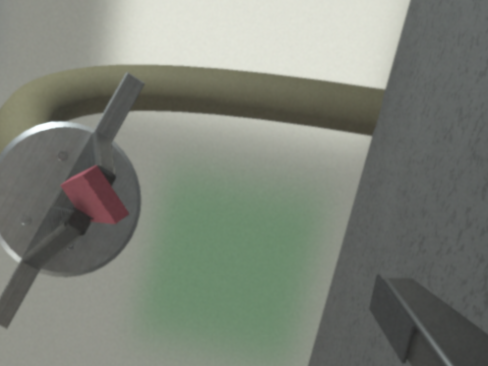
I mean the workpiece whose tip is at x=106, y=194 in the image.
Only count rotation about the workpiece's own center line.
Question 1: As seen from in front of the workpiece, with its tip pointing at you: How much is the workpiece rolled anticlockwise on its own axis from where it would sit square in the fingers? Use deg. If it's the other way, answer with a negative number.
-26
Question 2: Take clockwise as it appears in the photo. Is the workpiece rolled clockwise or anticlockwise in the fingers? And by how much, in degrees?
Clockwise, 26°
